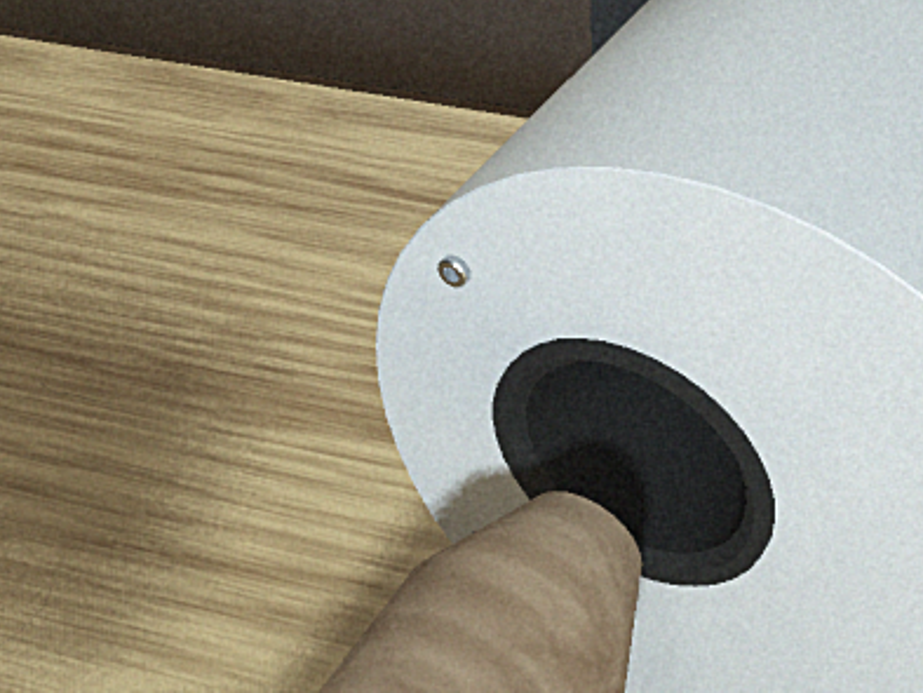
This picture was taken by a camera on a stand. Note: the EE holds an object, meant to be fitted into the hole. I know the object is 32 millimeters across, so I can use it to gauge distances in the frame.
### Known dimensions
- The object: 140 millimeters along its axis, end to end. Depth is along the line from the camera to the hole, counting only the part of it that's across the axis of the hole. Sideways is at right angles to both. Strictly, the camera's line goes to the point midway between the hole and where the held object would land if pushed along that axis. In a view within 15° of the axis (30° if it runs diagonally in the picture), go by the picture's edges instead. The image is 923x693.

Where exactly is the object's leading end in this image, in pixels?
(583, 541)

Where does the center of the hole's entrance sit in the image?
(626, 469)

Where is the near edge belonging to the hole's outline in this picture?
(671, 403)

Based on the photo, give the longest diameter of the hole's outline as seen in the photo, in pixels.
250 px

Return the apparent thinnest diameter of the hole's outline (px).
151 px

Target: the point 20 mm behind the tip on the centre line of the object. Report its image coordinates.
(508, 654)

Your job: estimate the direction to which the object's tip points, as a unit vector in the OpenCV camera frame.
[0.45, -0.50, 0.74]

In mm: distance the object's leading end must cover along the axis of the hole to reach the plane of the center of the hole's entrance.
12.8 mm

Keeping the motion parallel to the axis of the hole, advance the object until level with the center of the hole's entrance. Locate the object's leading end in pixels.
(627, 476)
